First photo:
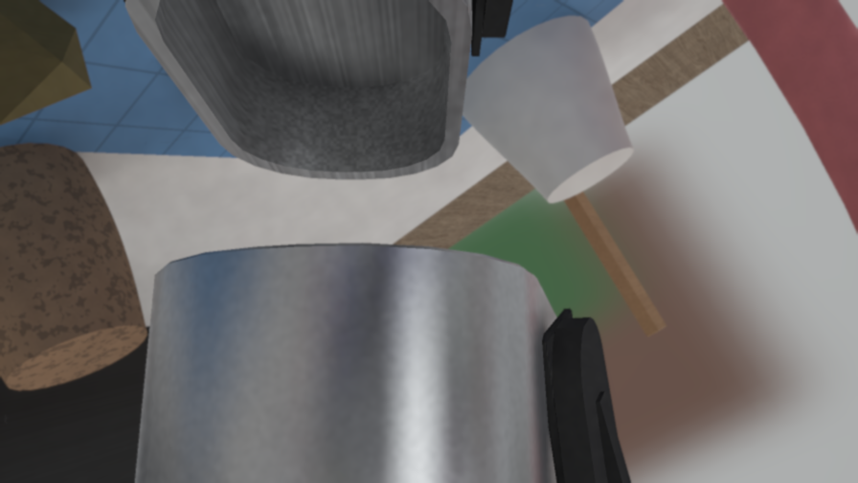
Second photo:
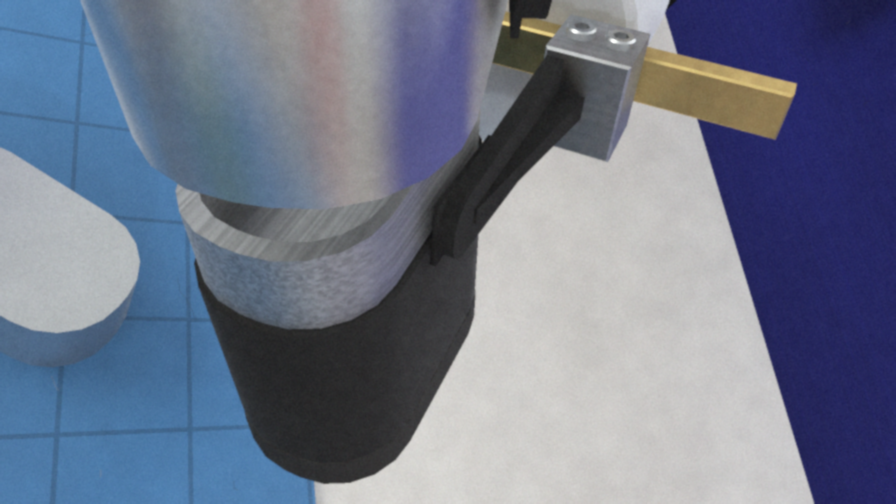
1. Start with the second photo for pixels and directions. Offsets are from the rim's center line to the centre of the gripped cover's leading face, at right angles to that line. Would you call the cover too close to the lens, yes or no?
Yes
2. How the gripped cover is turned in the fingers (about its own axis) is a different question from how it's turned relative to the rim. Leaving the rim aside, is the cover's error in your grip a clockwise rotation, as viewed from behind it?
Yes
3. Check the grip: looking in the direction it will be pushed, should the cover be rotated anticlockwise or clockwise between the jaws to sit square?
It should be rotated anticlockwise between the jaws.
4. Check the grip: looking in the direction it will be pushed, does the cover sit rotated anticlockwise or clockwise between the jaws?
It sits rotated clockwise between the jaws.
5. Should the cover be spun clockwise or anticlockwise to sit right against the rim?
clockwise
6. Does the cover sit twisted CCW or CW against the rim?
It sits twisted 14° CCW.
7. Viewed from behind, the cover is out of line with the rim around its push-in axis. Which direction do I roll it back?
Clockwise
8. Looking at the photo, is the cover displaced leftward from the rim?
No
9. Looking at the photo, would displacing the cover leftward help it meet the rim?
Yes
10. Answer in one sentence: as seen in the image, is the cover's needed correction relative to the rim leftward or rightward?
Its needed correction is leftward.
